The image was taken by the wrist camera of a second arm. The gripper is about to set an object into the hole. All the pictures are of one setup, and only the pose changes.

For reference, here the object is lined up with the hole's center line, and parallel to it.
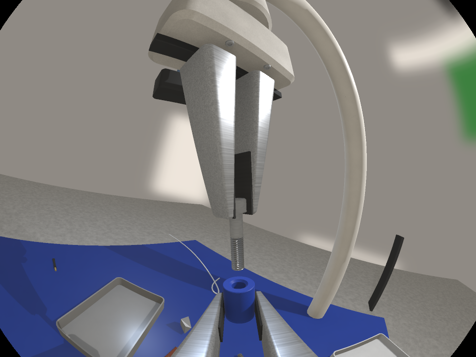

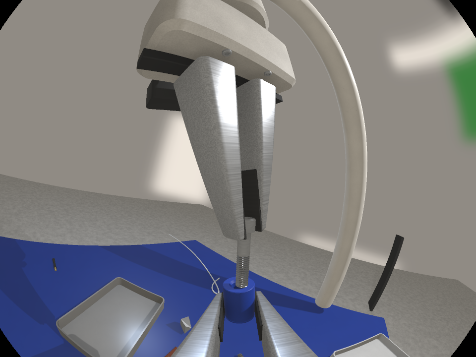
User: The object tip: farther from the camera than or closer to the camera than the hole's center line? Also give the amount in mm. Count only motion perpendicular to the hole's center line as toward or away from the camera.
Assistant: 2.9 mm closer
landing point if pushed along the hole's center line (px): (241, 286)

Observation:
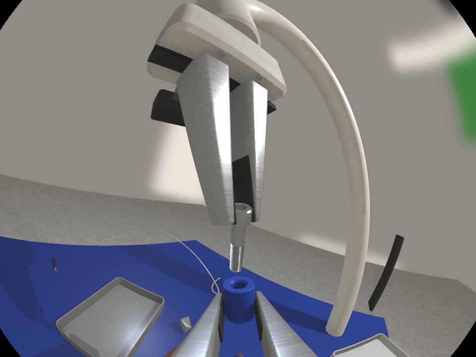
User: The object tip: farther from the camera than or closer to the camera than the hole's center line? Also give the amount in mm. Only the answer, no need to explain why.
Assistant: 1.7 mm farther
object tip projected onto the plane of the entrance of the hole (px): (236, 282)

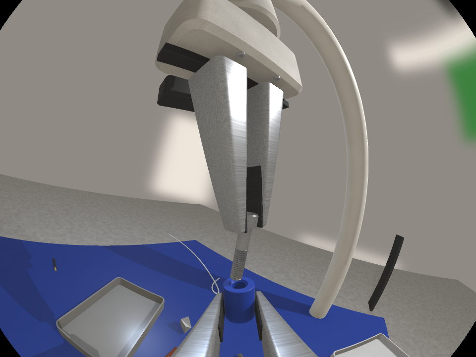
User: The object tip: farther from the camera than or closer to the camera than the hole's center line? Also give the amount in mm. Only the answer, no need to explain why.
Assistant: 1.4 mm farther
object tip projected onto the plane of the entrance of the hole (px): (236, 282)

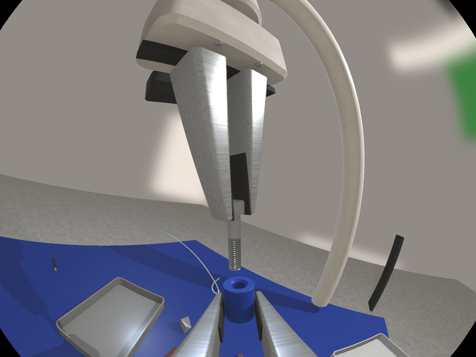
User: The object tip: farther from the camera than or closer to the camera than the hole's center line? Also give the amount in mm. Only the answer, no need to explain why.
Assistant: 2.2 mm farther
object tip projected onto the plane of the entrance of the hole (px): (235, 282)

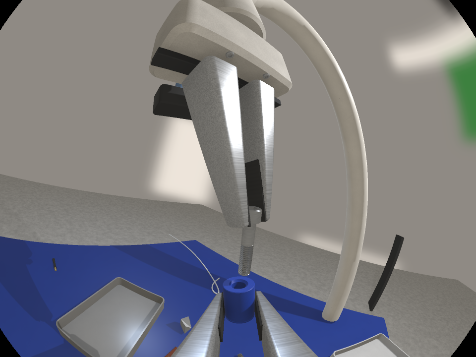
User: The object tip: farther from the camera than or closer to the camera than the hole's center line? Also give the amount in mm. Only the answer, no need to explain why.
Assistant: 2.5 mm farther
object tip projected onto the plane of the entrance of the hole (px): (244, 281)

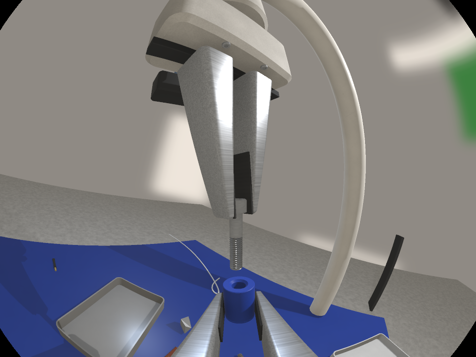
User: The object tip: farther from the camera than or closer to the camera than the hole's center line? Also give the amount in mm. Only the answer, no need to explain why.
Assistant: 0.9 mm farther
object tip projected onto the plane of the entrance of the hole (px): (236, 283)

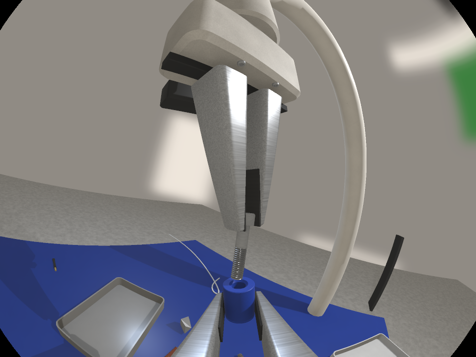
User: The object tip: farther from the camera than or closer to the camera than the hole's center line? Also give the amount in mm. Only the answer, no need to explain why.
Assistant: 2.3 mm farther
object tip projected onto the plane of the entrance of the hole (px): (236, 282)
